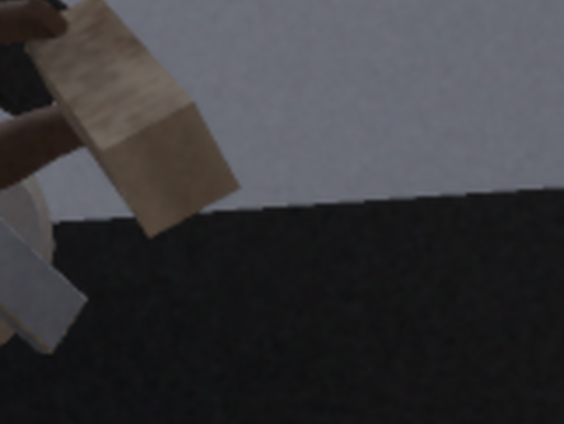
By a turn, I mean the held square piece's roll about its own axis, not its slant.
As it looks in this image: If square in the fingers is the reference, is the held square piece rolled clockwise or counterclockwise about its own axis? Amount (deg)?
clockwise, 17 degrees

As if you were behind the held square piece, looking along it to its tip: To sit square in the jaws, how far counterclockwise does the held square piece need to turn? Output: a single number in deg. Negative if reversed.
-17

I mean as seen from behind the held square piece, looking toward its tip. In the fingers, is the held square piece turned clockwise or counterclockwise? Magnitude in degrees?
counterclockwise, 17 degrees

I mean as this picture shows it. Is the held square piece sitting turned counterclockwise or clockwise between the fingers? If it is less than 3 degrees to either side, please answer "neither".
clockwise
